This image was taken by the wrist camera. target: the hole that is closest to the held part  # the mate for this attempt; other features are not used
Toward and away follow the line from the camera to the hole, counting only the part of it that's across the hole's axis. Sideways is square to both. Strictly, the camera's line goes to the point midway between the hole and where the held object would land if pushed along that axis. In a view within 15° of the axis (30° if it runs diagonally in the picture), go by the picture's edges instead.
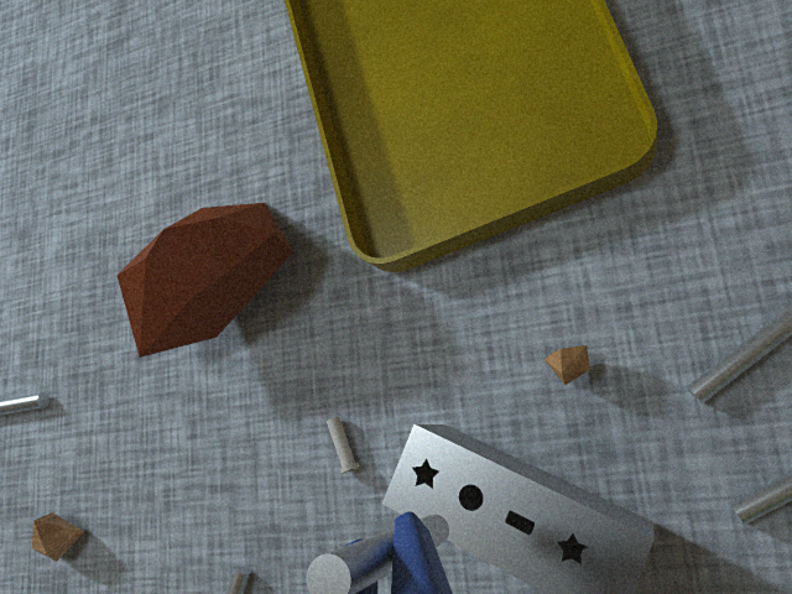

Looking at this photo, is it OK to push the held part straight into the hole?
Not yet. Swing the held part's rear end 4 deg farther from the camera, pivoting on its tip. Shift the held part 4.5 mm up in the image and 0.6 mm farther from the camera. Then guide it straight in.
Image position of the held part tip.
(435, 529)
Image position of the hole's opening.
(470, 497)
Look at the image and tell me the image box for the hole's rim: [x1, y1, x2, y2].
[458, 484, 483, 510]
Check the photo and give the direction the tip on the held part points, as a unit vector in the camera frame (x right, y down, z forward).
[0.30, 0.23, 0.93]
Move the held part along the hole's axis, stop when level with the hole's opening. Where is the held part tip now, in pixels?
(477, 509)
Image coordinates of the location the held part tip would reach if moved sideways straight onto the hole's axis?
(426, 514)
